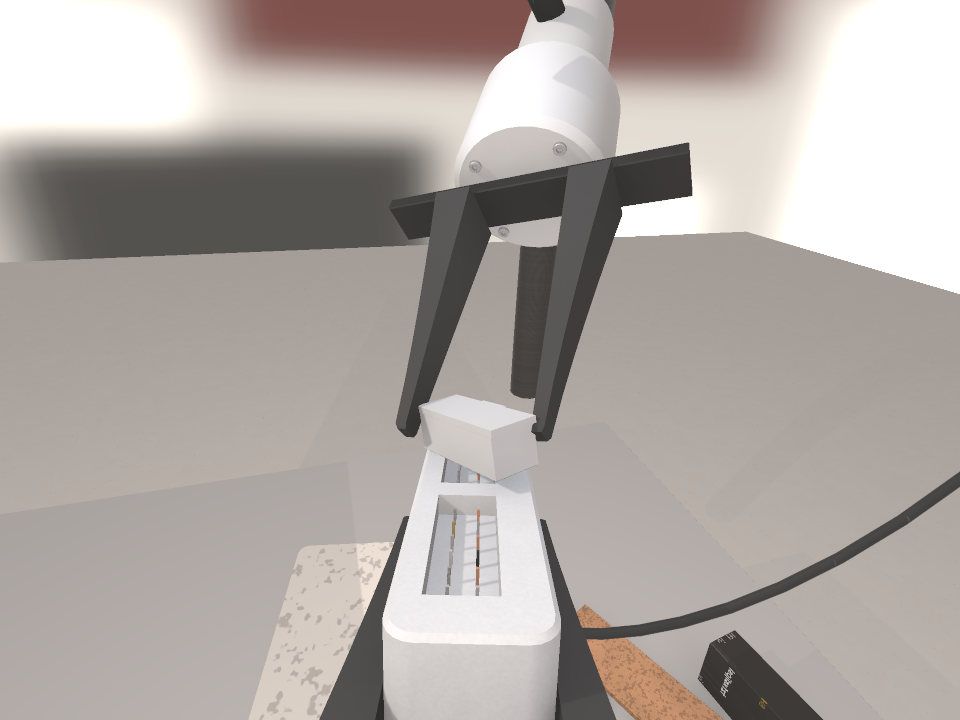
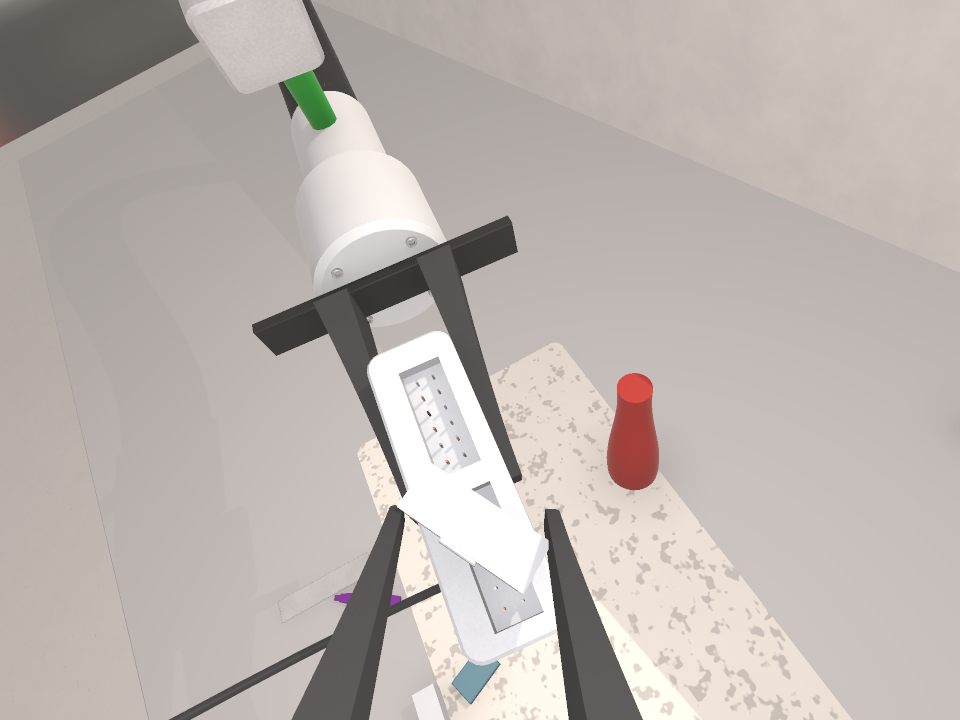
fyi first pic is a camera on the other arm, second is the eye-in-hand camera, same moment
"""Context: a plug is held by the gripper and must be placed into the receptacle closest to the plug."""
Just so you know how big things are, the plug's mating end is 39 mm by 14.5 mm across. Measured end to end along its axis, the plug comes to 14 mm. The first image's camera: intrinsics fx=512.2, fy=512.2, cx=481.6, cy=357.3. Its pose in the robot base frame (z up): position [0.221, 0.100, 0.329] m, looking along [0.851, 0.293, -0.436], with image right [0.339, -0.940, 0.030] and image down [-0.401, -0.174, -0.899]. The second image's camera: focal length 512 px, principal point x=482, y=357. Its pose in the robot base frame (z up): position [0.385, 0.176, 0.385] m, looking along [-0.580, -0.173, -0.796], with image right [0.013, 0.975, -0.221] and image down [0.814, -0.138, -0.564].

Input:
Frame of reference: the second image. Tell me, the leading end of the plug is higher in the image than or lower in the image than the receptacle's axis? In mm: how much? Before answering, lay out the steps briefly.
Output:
Leading end at x=473, y=529, receptacle at x=492, y=553
Gap along the axis ≈ 3.0 mm
Pushed straight in, it lands at x=474, y=530
Its miss has a component of 23.1 px up in the image
Scale that way ≈ 3.55 px/mm
Offset = 23.1 / 3.55 = 6.5 mm
Answer: higher, 6.5 mm
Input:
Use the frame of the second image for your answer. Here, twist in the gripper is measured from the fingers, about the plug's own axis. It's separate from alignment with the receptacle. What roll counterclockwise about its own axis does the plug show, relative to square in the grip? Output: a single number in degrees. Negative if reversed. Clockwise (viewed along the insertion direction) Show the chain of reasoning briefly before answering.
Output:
Across its leading end, its midline runs from x=419, y=493 to x=530, y=568
Square in the fingers, that would run from x=407, y=528 to x=539, y=531
So it's rolled about 32° clockwise
Answer: -32
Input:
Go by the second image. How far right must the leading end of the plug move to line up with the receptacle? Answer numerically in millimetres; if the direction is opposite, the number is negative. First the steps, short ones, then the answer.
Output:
Leading end at x=473, y=529, receptacle at x=492, y=553
Gap along the axis ≈ 3.0 mm
Pushed straight in, it lands at x=474, y=530
Its miss has a component of 17.2 px left
Scale that way ≈ 3.32 px/mm
Offset = 17.2 / 3.32 = 5.2 mm
Answer: +5.2
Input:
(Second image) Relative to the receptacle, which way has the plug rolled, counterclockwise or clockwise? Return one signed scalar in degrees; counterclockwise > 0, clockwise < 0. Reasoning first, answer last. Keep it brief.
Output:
Across its leading end, its midline runs from x=419, y=493 to x=530, y=568
Matched to the receptacle, that would run from x=449, y=468 to x=499, y=596
So it's rolled about 35° counterclockwise
Answer: +35
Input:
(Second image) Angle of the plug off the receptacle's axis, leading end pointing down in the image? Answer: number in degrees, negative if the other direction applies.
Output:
+1
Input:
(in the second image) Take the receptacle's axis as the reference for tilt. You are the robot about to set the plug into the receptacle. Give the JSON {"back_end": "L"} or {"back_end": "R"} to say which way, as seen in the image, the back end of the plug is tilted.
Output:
{"back_end": "R"}
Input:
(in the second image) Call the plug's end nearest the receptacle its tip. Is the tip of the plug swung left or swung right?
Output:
It's swung left.
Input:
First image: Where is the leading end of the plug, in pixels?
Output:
x=477, y=456
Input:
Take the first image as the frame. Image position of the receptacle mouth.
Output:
x=469, y=454
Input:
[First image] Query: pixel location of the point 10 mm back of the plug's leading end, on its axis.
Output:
x=472, y=424
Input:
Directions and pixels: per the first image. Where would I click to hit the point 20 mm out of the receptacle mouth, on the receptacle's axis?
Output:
x=471, y=393
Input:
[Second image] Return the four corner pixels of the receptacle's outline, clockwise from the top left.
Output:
x=445, y=500, x=489, y=480, x=544, y=611, x=494, y=634
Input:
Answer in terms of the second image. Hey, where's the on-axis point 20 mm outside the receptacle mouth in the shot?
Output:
x=483, y=551
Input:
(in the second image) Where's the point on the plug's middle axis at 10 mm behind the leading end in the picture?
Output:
x=473, y=526
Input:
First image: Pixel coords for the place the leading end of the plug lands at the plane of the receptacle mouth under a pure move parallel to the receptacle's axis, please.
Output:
x=476, y=465
